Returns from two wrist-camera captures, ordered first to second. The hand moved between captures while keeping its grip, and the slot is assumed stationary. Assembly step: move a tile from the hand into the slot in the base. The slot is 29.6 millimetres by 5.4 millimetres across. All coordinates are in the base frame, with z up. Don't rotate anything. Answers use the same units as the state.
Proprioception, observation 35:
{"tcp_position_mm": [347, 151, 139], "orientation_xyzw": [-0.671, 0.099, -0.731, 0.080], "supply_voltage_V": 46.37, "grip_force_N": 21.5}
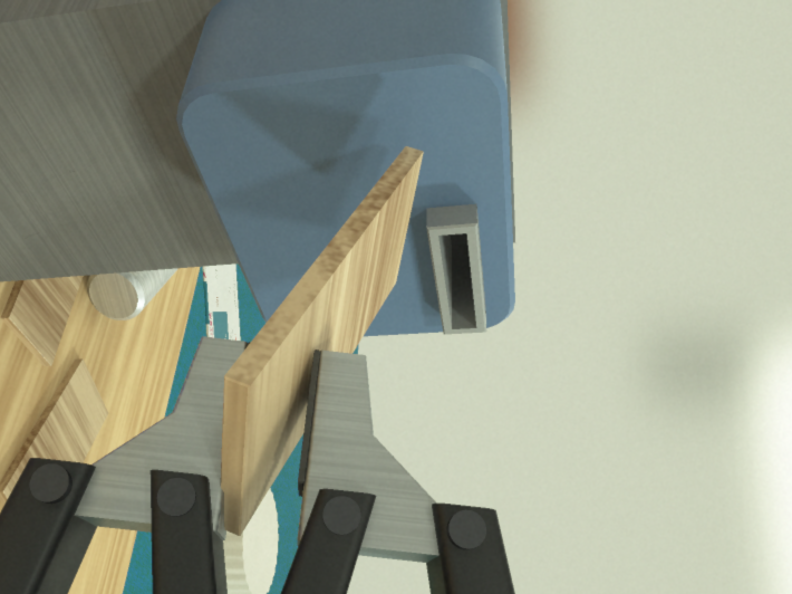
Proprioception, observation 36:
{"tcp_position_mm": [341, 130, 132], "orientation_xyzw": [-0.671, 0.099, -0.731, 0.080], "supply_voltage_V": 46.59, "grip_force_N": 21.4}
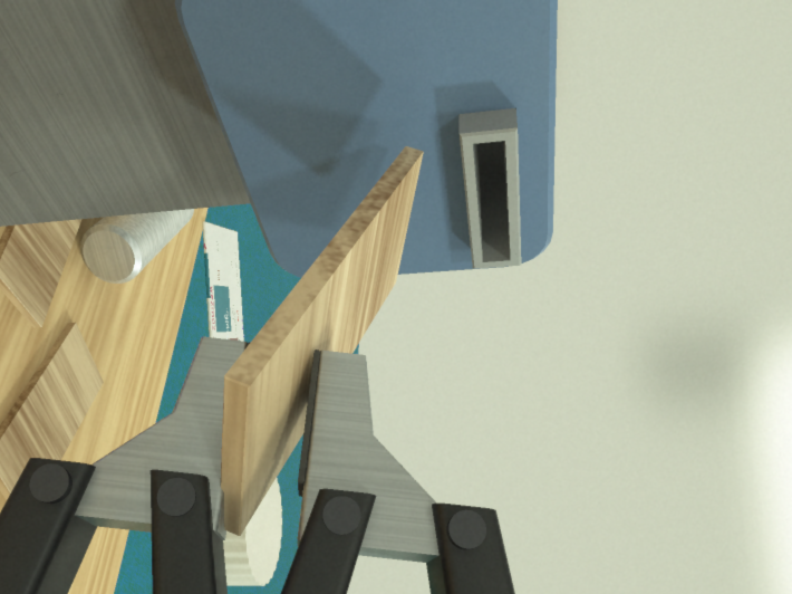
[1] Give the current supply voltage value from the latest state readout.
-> 46.59 V

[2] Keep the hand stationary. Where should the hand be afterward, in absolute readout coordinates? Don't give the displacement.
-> [341, 130, 132]
